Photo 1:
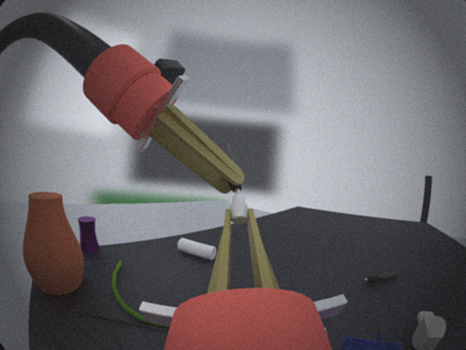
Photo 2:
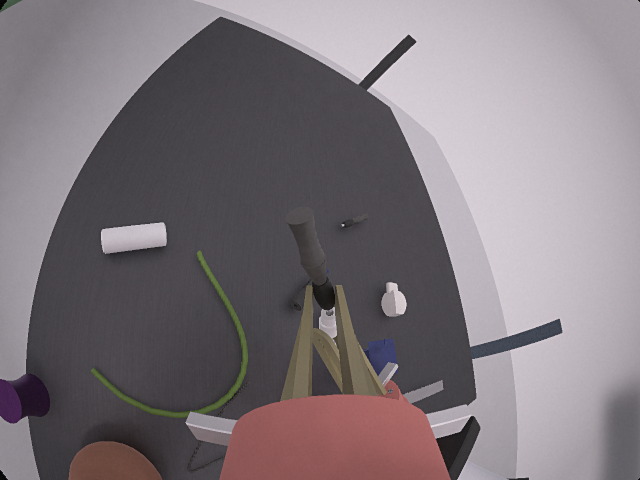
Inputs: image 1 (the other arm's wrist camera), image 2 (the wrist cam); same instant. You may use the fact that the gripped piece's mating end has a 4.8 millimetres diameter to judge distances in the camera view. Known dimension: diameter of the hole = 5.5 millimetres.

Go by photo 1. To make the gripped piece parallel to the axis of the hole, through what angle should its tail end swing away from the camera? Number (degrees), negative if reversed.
-5
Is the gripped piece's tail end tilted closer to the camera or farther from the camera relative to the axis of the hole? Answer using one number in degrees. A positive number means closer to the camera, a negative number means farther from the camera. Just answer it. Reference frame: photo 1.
-5
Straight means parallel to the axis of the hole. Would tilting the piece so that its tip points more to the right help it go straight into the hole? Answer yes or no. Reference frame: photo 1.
no
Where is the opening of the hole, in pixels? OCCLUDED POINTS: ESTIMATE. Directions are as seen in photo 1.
x=238, y=197
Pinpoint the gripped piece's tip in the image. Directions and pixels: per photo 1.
x=238, y=194
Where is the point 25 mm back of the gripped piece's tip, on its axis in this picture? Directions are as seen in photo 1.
x=232, y=176
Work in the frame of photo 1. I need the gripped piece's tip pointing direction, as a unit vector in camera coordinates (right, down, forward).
[0.22, 0.68, -0.70]
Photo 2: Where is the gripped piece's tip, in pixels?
x=329, y=309
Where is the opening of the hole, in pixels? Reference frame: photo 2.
x=329, y=312
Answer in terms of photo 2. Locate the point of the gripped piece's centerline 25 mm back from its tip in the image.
x=322, y=288
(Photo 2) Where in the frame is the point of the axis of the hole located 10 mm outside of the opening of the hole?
x=329, y=303
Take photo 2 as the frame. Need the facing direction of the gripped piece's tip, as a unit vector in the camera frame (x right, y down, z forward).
[0.19, 0.74, 0.65]
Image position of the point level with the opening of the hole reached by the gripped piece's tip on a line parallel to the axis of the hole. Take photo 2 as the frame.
x=329, y=312
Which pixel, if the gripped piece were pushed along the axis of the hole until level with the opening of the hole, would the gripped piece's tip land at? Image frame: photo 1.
x=238, y=197
